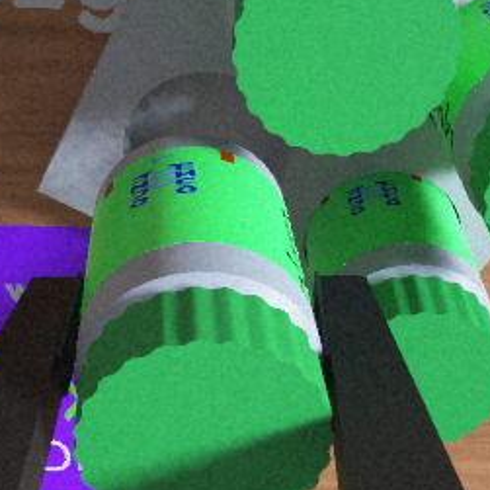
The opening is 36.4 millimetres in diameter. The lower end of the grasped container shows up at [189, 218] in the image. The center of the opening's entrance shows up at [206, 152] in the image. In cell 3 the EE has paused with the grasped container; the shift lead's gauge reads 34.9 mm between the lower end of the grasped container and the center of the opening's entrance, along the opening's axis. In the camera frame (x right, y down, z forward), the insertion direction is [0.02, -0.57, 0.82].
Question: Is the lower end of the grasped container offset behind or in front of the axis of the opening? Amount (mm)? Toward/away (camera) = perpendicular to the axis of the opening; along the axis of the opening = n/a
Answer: 3.0 mm in front
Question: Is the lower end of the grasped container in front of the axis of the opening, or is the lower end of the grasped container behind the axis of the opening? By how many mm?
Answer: 3.0 mm in front
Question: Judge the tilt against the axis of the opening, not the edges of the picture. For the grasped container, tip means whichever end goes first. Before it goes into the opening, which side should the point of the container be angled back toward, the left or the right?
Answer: It should be angled back toward the right.
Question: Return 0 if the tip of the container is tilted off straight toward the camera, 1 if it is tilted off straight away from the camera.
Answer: 1
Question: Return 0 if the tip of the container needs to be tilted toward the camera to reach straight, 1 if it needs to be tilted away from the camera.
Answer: 0
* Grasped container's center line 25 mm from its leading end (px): [194, 291]
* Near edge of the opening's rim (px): [213, 72]
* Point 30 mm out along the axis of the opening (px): [201, 220]
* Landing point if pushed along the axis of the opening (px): [197, 139]
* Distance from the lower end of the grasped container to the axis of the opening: 3.7 mm
